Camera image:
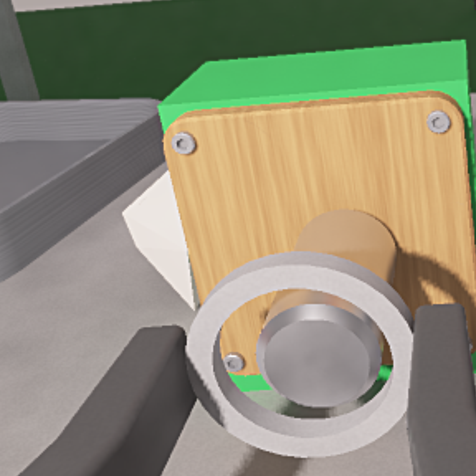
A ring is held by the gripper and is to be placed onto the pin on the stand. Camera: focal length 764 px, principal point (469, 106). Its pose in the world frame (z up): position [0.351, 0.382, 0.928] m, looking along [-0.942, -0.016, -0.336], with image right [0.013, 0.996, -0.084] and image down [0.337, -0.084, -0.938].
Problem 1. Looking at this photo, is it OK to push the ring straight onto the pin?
Yes. It's lined up and straight, so slide it straight on.
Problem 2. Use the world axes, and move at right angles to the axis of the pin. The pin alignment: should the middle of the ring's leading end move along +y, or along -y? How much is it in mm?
+y, 1.1 mm
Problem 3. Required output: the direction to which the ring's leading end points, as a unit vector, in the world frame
[-1.00, 0.00, 0.00]
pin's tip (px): (316, 364)
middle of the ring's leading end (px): (308, 349)
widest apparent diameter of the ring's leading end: 226 px
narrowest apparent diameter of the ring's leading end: 186 px
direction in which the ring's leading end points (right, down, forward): [-0.01, -0.34, 0.94]
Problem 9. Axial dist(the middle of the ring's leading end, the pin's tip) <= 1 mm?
yes
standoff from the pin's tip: 0.2 mm
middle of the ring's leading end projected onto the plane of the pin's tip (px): (308, 348)
